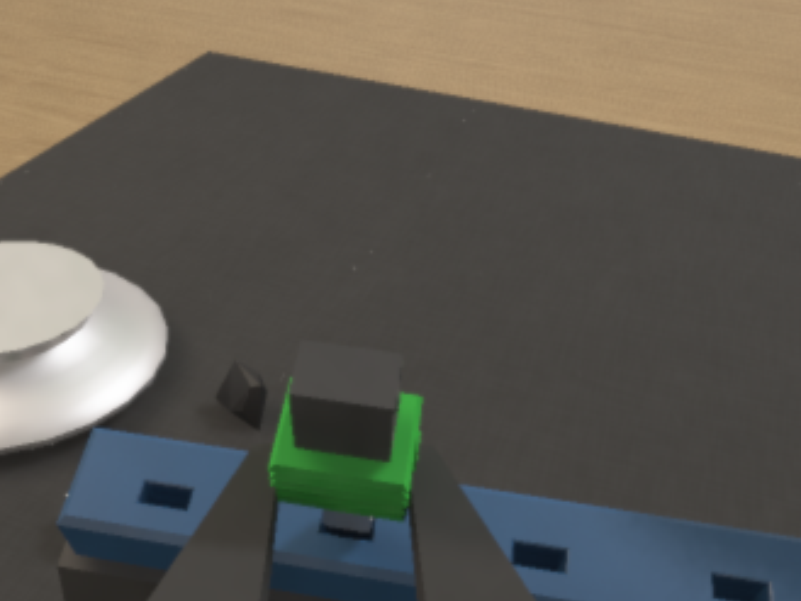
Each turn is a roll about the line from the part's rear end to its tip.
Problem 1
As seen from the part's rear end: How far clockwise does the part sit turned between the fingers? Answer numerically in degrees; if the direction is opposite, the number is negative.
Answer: 9.6
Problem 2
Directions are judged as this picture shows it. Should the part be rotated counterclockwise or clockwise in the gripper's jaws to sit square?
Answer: Counterclockwise
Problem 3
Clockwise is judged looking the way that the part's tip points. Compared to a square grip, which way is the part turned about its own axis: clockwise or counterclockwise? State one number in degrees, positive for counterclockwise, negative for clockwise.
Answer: -9.6
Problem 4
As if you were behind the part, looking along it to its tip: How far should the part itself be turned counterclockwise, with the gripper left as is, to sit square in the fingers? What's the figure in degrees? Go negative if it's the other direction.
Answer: 9.6
